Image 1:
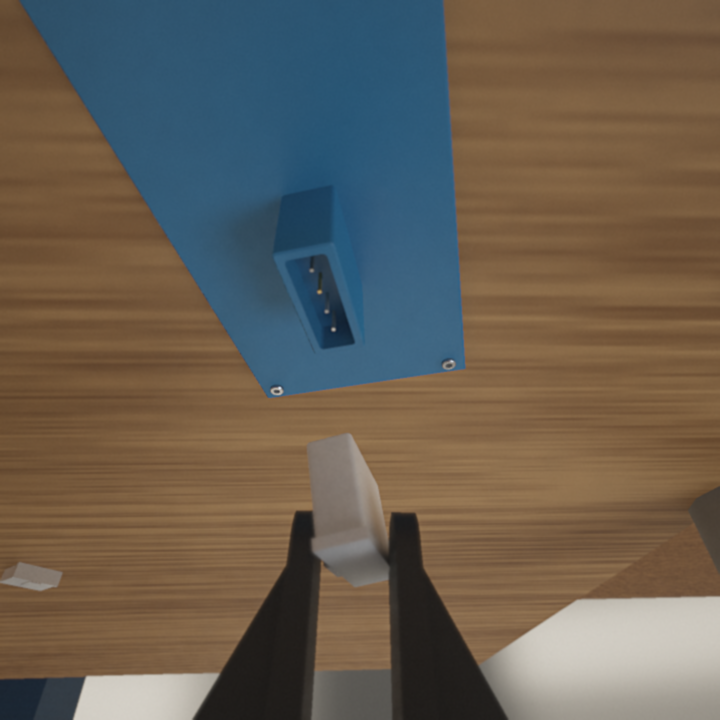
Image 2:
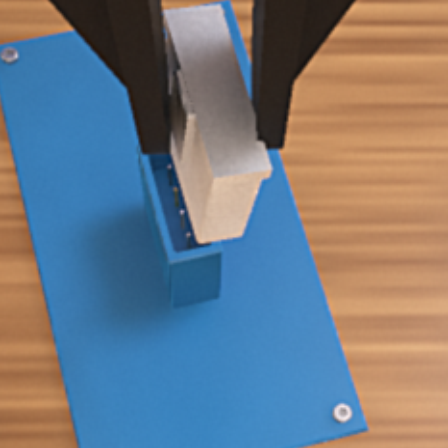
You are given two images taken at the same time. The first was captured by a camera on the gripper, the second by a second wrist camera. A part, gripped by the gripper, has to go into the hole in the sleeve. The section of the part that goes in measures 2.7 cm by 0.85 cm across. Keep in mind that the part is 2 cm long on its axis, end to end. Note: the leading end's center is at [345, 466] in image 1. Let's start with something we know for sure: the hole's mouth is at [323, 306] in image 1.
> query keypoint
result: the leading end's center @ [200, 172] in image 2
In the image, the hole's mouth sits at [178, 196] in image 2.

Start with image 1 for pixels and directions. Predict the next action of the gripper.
Tilt the part's tail end 8 degrees left, pivoting on its leading end. Move the part 5 mm left and 16 mm towards the camera. Then guide it straight in.
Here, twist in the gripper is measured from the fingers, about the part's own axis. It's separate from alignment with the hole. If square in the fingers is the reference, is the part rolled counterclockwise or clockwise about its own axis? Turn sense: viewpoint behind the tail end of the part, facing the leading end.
Counterclockwise
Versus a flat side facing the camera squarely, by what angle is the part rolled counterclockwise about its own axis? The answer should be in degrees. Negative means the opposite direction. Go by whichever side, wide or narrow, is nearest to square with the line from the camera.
11
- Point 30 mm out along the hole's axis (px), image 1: [318, 422]
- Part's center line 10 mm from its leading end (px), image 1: [352, 513]
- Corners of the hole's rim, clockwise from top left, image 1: [283, 261], [326, 252], [356, 344], [320, 349]
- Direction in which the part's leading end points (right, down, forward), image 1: [-0.16, -0.77, 0.62]
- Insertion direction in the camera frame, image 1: [-0.02, -0.76, 0.65]
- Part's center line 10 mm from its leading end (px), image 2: [208, 133]
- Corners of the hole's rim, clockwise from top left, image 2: [145, 149], [182, 141], [212, 244], [174, 253]
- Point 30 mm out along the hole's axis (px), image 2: [172, 93]
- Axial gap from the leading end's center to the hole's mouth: 30 mm
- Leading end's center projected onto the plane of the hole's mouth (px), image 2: [201, 262]
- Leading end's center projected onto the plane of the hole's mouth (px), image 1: [345, 355]
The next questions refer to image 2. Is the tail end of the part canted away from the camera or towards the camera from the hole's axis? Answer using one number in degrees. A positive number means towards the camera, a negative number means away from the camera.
2
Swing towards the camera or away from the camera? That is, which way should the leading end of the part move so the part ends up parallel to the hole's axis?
Towards
